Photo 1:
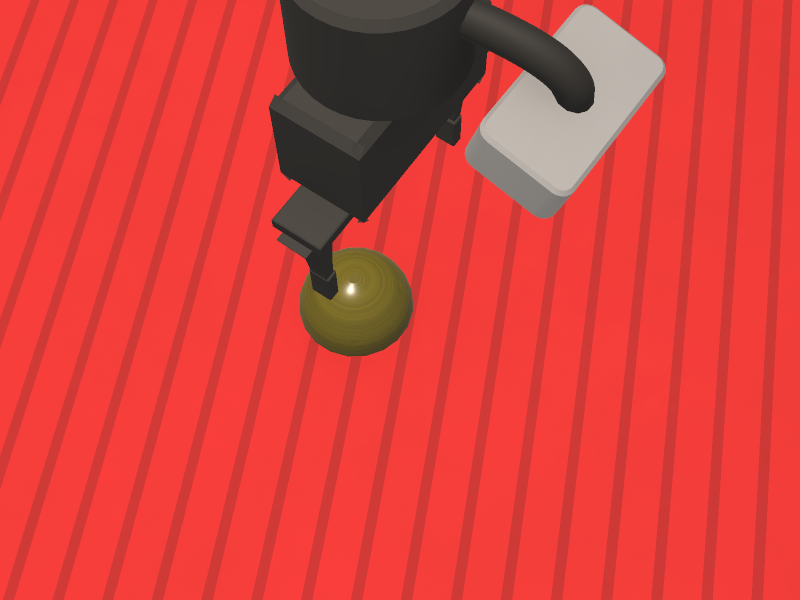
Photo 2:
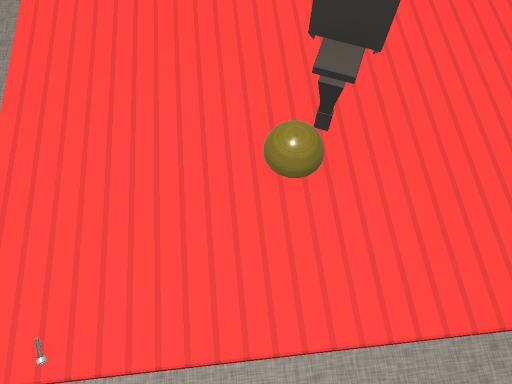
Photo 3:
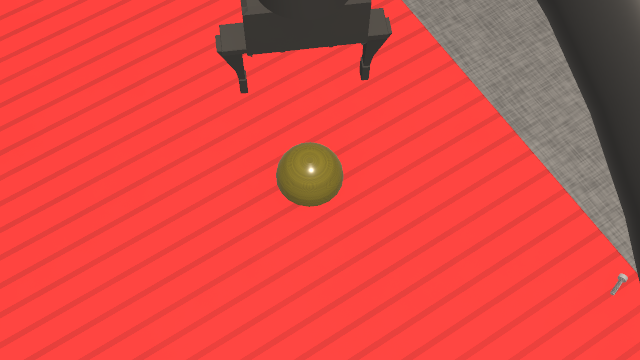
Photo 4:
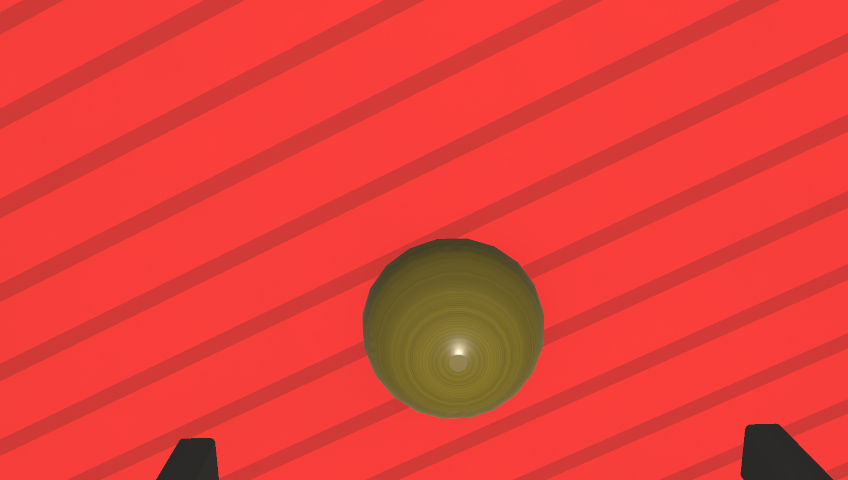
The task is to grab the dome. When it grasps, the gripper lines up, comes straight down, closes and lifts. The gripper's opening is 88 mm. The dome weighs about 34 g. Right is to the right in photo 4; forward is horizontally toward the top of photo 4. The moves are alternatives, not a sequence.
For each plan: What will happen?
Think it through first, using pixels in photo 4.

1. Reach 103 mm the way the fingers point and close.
Open fingertips: [305, 278] and [594, 271]
Their height above the table: 16 mm
Way in: clear.
The fingers overlap it by 7 mm from their tips.
They meet a corner or a slope.
That's too steep for friction to hold.
Answer: It slips out as the fingers close.

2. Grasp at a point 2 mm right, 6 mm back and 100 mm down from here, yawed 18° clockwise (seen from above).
Open fingertips: [316, 257] and [594, 333]
Their height above the table: 19 mm
Way in: clear.
The fingers overlap it by 8 mm from their tips.
They meet a corner or a slope.
That's too steep for friction to hold.
Answer: It slips out of the fingers as they lift.
